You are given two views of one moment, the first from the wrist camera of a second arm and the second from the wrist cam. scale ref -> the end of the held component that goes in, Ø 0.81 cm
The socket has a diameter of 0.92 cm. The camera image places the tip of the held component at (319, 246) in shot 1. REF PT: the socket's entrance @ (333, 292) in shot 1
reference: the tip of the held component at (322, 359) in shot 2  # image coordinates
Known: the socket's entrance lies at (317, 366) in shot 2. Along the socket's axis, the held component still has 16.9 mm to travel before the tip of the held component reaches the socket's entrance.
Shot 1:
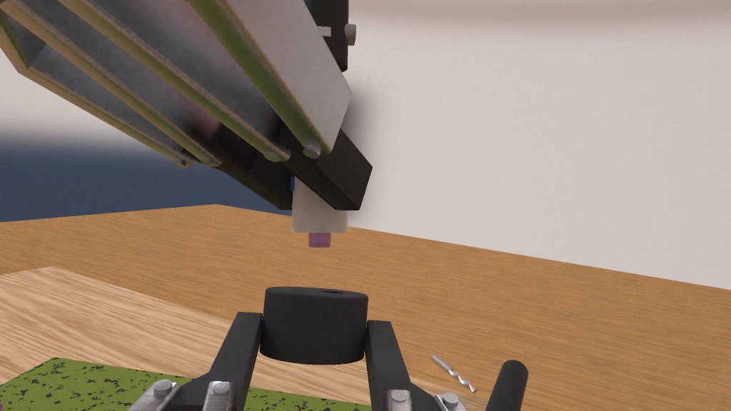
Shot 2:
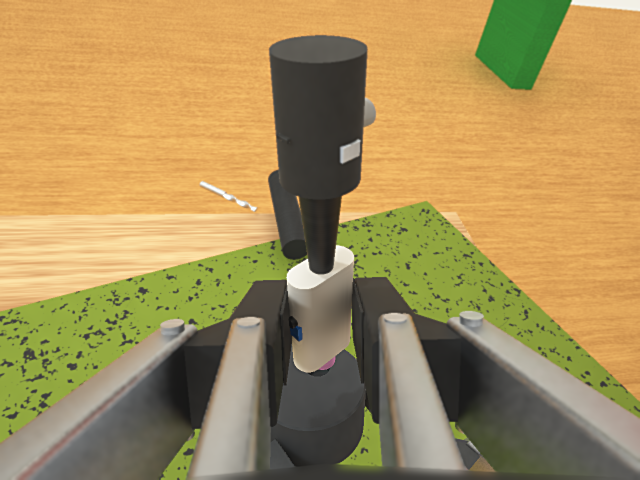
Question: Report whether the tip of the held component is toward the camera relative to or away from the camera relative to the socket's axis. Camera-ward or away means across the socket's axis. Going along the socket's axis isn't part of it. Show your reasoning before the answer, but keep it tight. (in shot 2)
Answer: Shot 2: leading end at (322, 359), socket at (317, 366)
Shot 1: leading end at (319, 246), socket at (333, 292)
Let g be the gap along the axis, d the offset away from shot 2's camera, and s the offset to the right in shot 2
s ≈ 1.8 mm
In shot 2 it looks 2.0 mm out along the axis: 0.67 g + 0.74 d - 0.01 s = 2.0
In shot 1 it looks 16.0 mm out along the axis: 1.0 g + 0.06 d - 0.05 s = 16.0
Solving: g = 16.8 mm, d = -12.5 mm
Answer: Toward
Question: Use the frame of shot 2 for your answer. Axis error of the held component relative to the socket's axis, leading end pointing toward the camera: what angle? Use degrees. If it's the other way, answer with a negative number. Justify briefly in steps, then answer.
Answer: If it were straight, the held component would be seen about 43° from end-on
It's seen about 36° from end-on
Its back end leans 43 - 36 = 7° toward the camera, so its leading end points away from the camera
Answer: -7
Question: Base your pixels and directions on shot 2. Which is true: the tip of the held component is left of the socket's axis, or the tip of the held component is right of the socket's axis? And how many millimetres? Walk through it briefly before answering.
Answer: Leading end at (322, 359), socket at (317, 366)
Gap along the axis ≈ 16.9 mm
Pushed straight in, it lands at (323, 394)
Its miss has a component of 5.0 px right
Scale that way ≈ 2.86 px/mm
Offset = 5.0 / 2.86 = 1.7 mm
Answer: Right, 1.7 mm
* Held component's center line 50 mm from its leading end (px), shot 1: (322, 111)
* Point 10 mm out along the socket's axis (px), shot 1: (335, 266)
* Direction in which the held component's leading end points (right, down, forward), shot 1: [-0.02, 1.00, -0.01]
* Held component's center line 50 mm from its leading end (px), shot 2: (320, 235)
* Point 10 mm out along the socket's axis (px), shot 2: (316, 346)
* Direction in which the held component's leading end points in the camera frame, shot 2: [0.01, 0.78, 0.62]
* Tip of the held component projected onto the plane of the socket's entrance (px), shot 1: (315, 293)
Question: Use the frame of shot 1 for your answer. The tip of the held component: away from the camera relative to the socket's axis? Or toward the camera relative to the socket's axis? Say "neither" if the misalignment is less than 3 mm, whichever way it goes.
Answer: Toward
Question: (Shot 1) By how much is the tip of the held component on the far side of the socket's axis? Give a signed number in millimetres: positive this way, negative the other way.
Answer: -10.8
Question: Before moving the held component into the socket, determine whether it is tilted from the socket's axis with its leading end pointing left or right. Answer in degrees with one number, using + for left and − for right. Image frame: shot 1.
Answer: -4
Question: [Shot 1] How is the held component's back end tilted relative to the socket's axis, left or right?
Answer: Left
